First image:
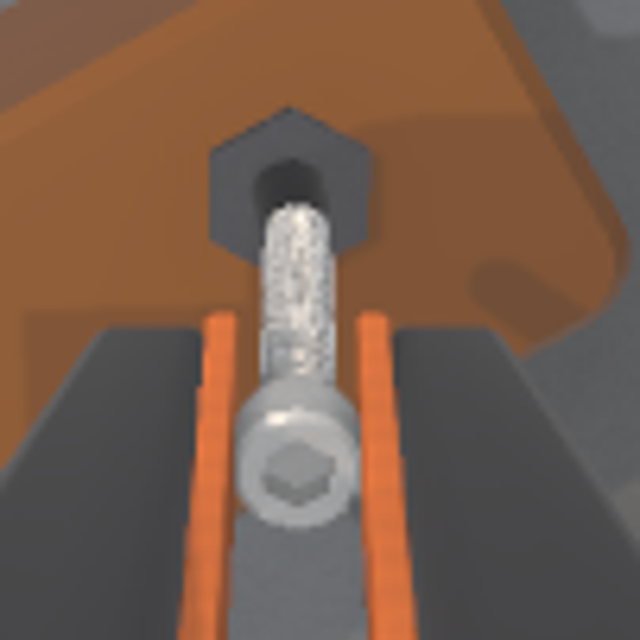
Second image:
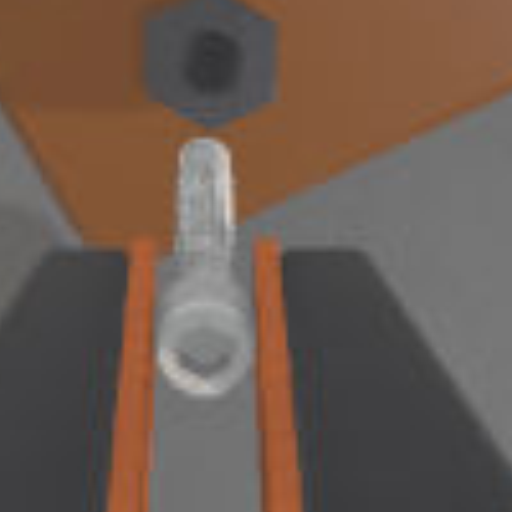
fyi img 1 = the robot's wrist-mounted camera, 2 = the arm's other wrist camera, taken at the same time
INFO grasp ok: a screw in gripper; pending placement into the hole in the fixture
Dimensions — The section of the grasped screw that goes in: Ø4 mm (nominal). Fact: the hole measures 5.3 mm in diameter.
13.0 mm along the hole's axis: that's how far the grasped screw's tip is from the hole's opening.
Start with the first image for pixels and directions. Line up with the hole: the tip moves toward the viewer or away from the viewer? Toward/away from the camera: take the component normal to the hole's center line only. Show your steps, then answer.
The first image: tip at (297,234), hole at (290,197)
The second image: tip at (204,161), hole at (210,62)
Let g be the gap along the axis, d the offset away from the first image's camera, and s the offset to the right in the first image
s ≈ -0.1 mm
In the first image it looks 2.2 mm out along the axis: 0.4 g + 0.92 d = 2.2
In the second image it looks 7.1 mm out along the axis: 0.34 g - 0.83 d + 0.44 s = 7.1
Solving: g = 13.0 mm, d = -3.3 mm
Answer: Away
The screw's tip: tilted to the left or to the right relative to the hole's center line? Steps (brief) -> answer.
Tip at (297,234)
20 mm back along its center line: (297,392)
If it were straight, that would be at (336,394)
The difference has a component of 37.0 px to the left
At about 19.84 px/mm, that's 37.0 / 19.84 = 1.9 mm
Its back end leans asin(1.9 / 20) = 5° that way, so its tip points to the right
Answer: Right
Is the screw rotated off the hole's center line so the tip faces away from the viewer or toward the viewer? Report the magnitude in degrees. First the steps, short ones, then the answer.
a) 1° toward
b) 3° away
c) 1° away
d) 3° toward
If it were straight, the screw would be seen about 24° from end-on
It's seen about 23° from end-on
Its back end leans 24 - 23 = 1° toward the viewer, so its tip points away from the viewer
Answer: c
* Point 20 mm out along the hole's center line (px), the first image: (323,335)
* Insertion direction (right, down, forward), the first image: [-0.10, -0.25, 0.96]
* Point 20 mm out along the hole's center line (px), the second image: (183,157)
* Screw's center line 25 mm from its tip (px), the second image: (204,326)
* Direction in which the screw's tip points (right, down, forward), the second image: [0.00, -0.25, 0.97]
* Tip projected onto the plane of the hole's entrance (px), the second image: (220,99)
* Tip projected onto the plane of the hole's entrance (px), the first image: (278,153)
